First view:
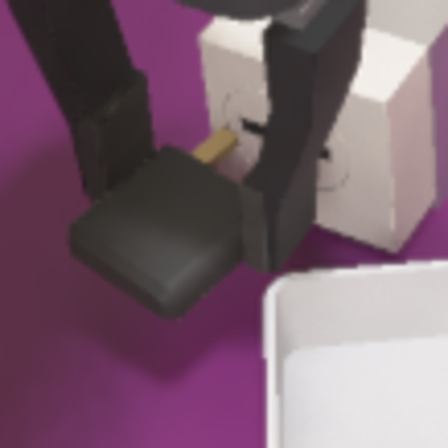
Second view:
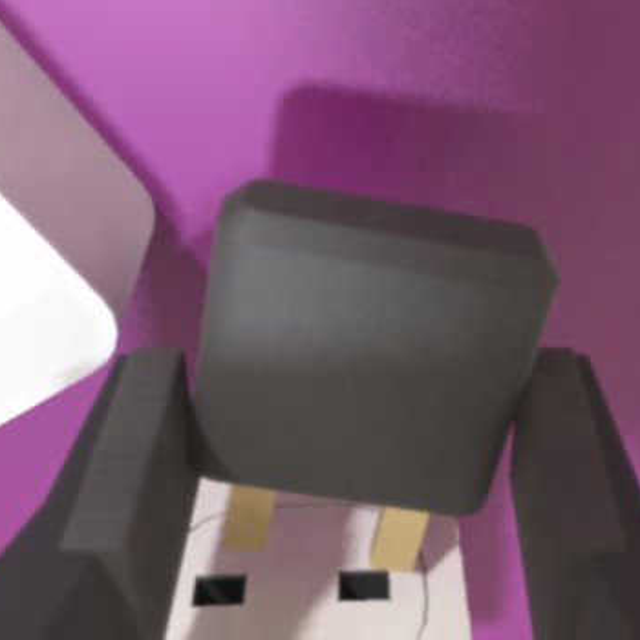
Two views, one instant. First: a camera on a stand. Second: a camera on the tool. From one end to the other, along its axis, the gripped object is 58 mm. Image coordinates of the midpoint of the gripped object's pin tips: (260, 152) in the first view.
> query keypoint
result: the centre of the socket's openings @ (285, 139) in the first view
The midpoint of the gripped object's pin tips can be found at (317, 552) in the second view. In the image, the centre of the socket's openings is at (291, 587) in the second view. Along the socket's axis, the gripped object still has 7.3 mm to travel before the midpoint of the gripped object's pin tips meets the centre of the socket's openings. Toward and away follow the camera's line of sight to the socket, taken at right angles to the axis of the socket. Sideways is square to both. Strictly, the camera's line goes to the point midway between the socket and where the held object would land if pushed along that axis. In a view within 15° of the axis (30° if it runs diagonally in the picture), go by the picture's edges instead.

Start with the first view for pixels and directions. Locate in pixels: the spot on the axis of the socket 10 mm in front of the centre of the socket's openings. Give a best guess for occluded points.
(267, 161)
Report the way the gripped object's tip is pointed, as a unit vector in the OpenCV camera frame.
[0.62, -0.50, 0.60]
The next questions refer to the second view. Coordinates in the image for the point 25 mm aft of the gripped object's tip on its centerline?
(347, 424)
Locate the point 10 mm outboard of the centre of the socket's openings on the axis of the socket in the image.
(288, 542)
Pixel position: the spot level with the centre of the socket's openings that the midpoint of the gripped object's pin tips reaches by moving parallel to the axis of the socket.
(319, 585)
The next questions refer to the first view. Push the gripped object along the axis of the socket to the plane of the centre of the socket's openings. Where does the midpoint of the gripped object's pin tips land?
(273, 135)
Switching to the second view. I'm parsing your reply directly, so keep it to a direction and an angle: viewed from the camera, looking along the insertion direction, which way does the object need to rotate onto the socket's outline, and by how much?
counterclockwise 2.3°
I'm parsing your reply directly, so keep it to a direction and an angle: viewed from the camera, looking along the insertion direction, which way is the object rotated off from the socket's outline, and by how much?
clockwise 2.3°
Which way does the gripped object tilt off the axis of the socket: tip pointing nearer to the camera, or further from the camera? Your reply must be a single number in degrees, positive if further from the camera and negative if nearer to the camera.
-0.6
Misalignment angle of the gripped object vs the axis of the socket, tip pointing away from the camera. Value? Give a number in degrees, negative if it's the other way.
-0.6
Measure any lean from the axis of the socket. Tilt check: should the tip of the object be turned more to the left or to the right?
right
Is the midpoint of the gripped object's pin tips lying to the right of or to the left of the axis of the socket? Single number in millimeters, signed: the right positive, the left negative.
4.1
